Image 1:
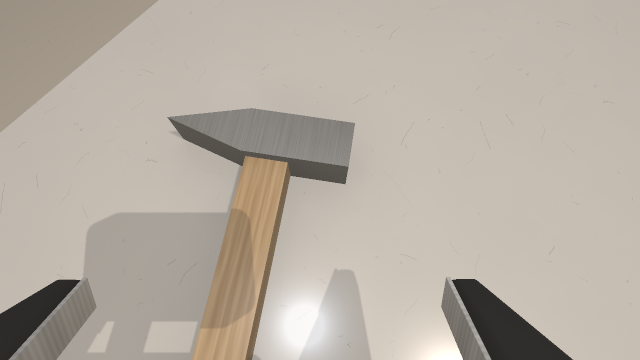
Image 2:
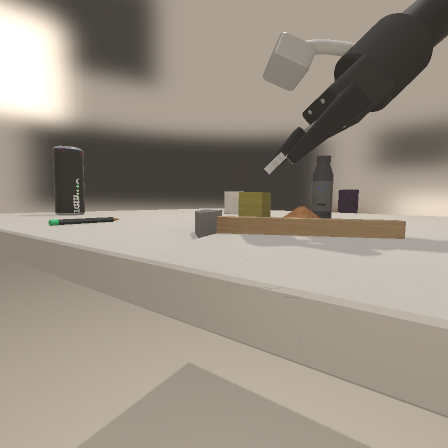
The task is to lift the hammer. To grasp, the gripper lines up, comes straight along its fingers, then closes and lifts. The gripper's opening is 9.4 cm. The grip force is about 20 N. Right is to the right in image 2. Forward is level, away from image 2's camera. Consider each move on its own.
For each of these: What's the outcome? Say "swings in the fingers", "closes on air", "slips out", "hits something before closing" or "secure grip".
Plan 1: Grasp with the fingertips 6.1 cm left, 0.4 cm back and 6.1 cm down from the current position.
secure grip
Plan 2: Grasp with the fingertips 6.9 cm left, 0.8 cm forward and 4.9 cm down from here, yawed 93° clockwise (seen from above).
secure grip
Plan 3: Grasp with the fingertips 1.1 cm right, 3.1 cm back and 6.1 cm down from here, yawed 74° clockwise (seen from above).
hits something before closing
